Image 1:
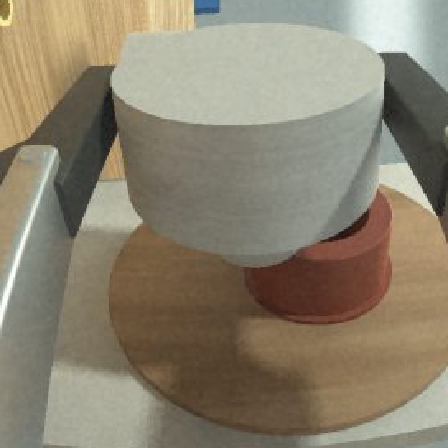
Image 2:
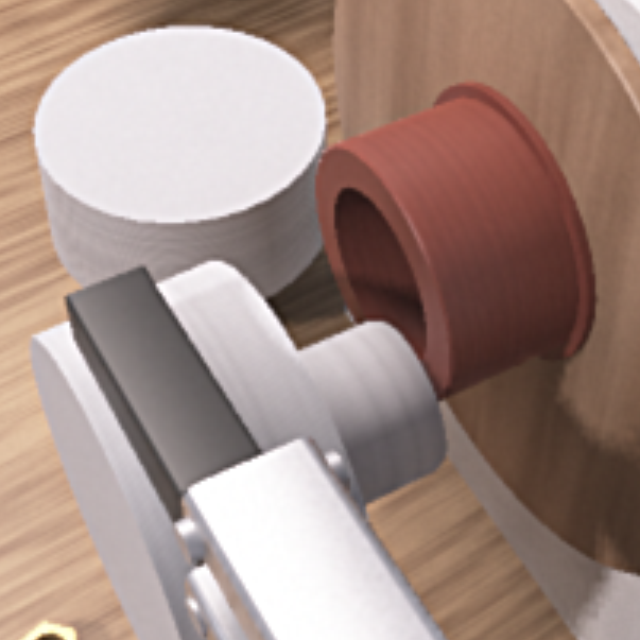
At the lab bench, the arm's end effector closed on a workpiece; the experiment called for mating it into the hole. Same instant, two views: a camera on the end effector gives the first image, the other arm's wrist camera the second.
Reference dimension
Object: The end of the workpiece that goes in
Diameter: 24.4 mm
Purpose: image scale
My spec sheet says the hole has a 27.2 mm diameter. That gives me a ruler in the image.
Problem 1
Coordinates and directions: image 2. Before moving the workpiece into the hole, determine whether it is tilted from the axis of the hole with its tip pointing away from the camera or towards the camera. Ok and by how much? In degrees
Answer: 0 degrees
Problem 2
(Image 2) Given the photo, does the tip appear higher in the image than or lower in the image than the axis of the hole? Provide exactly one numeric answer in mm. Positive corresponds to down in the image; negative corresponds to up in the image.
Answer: +17.4
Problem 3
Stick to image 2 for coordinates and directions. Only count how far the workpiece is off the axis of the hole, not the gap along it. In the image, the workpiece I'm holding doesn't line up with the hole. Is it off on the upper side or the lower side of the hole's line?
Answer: lower
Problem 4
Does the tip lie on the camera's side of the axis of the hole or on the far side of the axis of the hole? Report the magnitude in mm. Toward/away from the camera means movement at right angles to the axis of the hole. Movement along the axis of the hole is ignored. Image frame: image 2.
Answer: Far side, 9.0 mm
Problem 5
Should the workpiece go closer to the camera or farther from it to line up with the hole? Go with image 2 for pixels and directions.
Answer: Closer
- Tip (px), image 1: (256, 235)
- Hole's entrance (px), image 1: (319, 209)
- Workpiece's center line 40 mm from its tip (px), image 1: (248, 91)
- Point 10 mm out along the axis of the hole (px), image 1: (320, 179)
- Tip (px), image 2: (406, 393)
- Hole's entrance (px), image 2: (378, 275)
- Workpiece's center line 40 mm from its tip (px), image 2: (156, 507)
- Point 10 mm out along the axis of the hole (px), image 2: (316, 301)
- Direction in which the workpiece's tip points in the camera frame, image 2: [0.85, -0.35, 0.39]
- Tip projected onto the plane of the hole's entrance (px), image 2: (407, 393)
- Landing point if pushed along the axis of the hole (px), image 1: (256, 236)
